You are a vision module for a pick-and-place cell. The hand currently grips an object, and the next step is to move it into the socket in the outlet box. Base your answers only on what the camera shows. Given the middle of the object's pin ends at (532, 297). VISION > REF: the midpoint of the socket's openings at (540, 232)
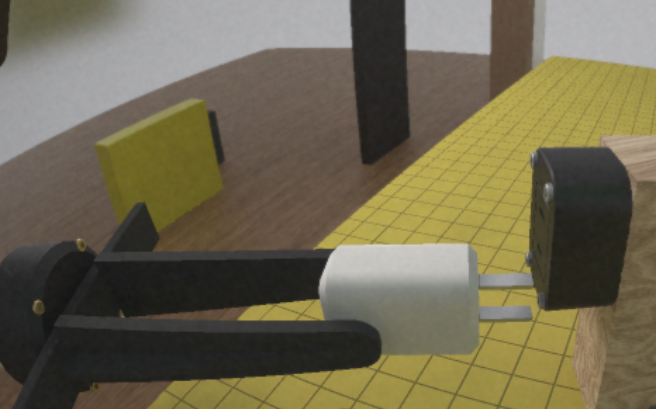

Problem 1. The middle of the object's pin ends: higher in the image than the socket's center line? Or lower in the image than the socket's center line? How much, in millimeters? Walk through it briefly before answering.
Leading end at (532, 297), socket at (540, 232)
Gap along the axis ≈ 2.7 mm
Pushed straight in, it lands at (541, 296)
Its miss has a component of 64.9 px down in the image
Scale that way ≈ 3.25 px/mm
Offset = 64.9 / 3.25 = 20.0 mm
Final answer: lower, 20.0 mm

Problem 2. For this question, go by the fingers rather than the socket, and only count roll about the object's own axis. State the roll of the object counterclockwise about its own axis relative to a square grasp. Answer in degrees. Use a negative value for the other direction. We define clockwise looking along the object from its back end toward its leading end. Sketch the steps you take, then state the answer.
Across its leading end, its midline runs from (531, 315) to (533, 279)
Square in the fingers, that would run from (531, 313) to (534, 280)
So it's rolled about 7° counterclockwise
Final answer: 7

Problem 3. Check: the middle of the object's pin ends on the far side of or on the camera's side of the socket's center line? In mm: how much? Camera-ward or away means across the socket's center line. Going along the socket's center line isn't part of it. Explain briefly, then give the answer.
Leading end at (532, 297), socket at (540, 232)
Gap along the axis ≈ 2.7 mm
Pushed straight in, it lands at (541, 296)
Its miss has a component of 3.4 px away from the camera
Scale that way ≈ 0.61 px/mm
Offset = 3.4 / 0.61 = 5.6 mm
Final answer: far side, 5.6 mm

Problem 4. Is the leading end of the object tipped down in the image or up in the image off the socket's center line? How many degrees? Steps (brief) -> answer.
Leading end at (532, 297)
50 mm back along its center line: (372, 300)
If it were straight, that would be at (371, 306)
The difference has a component of 6.1 px up in the image
At about 3.22 px/mm, that's 6.1 / 3.22 = 1.9 mm
Its back end leans asin(1.9 / 50) = 2° that way, so its leading end points down in the image
Final answer: down, 2°

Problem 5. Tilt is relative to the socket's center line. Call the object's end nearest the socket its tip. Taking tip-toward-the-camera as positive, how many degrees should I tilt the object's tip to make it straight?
-3 degrees

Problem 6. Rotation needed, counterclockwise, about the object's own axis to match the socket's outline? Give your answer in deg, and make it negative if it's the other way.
-1
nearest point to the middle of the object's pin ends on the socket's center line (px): (531, 232)
